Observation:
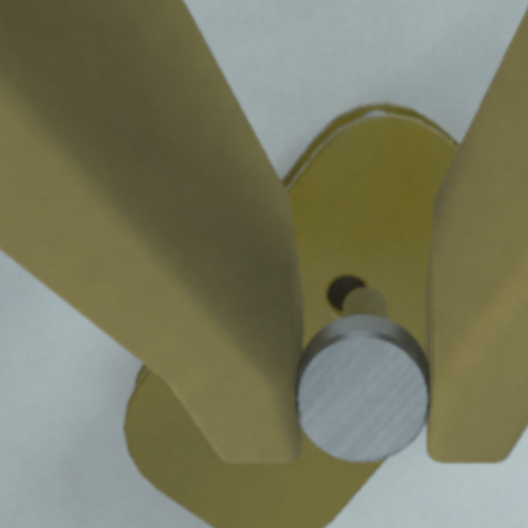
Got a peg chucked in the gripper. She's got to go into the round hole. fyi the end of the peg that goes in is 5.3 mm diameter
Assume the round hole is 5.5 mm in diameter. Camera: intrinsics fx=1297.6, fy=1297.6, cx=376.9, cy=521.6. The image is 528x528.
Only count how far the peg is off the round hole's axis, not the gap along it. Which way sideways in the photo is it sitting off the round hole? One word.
right

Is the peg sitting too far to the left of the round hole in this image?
No

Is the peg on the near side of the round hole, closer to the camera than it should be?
Yes

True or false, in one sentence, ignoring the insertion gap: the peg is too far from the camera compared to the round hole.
False, it is not too far from the camera.

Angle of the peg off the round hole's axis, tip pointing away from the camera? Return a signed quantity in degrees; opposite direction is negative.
+1

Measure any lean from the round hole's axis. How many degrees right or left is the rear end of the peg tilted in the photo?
3° left.

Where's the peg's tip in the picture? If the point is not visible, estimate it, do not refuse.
(365, 307)

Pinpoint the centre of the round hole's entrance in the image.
(347, 297)

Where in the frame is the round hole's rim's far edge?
(350, 317)

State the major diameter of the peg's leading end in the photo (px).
34 px

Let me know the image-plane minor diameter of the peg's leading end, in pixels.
33 px

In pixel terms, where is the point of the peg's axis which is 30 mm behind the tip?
(363, 392)

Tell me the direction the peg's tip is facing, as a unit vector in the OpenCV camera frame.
[0.00, -0.42, 0.91]

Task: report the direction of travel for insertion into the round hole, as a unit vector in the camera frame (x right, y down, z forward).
[-0.05, -0.43, 0.90]

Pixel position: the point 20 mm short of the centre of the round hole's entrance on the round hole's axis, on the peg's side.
(353, 345)

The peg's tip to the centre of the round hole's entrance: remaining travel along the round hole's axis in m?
0.015 m

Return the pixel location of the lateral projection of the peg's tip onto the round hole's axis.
(352, 331)

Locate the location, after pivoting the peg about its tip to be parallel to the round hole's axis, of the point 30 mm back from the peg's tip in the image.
(380, 395)

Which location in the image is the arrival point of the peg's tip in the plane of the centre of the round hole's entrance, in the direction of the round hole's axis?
(360, 275)
